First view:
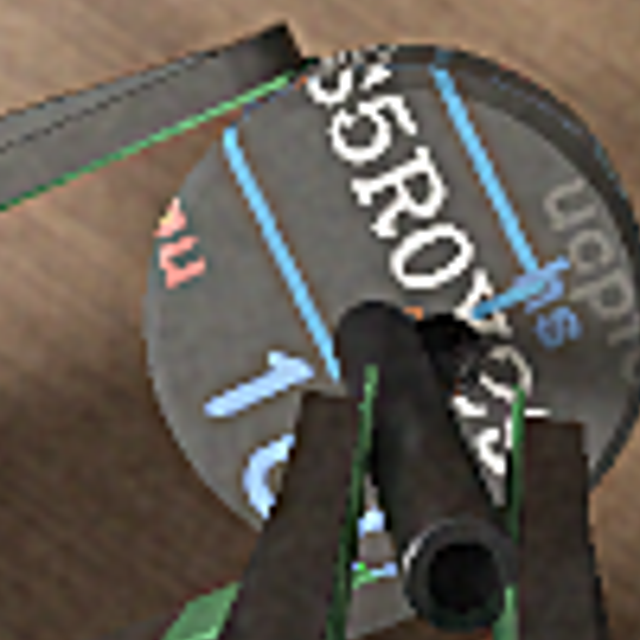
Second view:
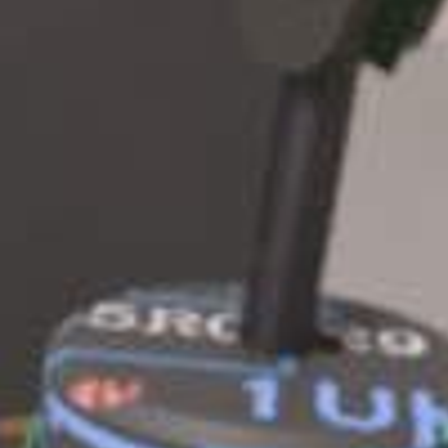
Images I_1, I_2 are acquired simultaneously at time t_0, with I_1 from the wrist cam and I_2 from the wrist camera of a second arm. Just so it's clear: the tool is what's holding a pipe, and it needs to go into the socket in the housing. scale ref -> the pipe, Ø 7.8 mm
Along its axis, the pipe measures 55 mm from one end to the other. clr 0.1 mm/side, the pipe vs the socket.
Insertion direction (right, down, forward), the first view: [0.04, -0.06, 1.00]
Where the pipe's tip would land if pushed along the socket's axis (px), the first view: [374, 340]
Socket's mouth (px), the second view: [310, 343]
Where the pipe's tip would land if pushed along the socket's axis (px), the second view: [272, 356]
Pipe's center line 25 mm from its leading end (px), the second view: [314, 114]
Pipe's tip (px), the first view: [374, 342]
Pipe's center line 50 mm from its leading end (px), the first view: [451, 547]
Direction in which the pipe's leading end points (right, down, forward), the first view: [-0.12, -0.08, 0.99]
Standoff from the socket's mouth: 0.08 cm
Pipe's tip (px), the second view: [272, 348]
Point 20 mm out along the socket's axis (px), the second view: [327, 164]

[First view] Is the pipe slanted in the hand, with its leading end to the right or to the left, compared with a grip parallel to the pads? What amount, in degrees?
Left, 10 degrees
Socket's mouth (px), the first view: [443, 356]
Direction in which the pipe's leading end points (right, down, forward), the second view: [-0.17, 0.98, 0.06]
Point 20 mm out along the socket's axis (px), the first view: [436, 422]

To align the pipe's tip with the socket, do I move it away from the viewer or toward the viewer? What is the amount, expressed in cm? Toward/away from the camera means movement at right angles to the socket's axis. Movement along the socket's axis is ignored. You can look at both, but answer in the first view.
Away, 0.04 cm

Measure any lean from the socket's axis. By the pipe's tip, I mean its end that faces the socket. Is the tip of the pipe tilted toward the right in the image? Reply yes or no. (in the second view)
no
